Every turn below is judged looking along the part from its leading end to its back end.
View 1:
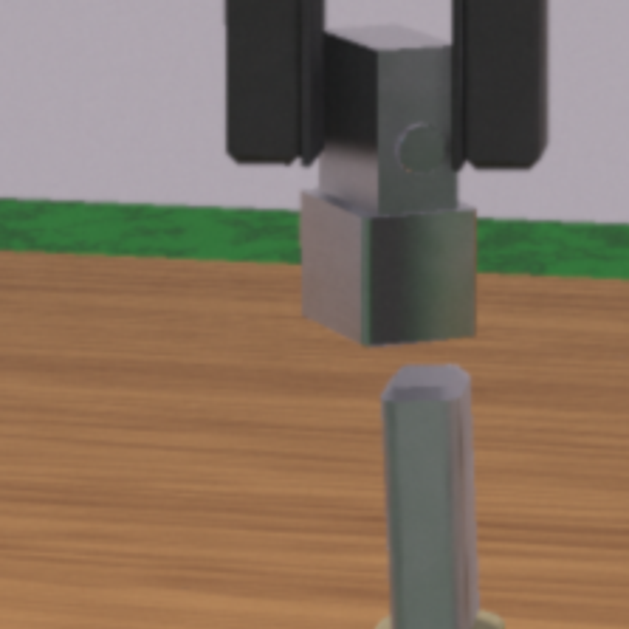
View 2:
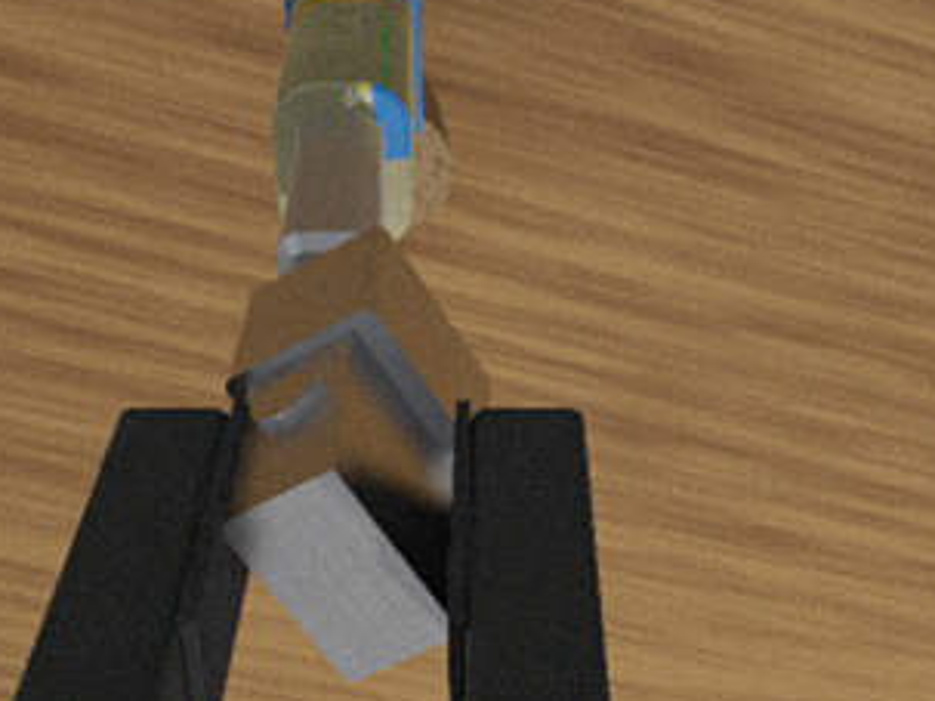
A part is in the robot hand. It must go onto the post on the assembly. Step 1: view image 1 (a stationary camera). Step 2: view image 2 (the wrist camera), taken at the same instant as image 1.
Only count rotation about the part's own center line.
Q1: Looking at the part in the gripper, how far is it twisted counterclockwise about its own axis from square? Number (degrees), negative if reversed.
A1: -30

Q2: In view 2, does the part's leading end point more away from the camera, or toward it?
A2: away
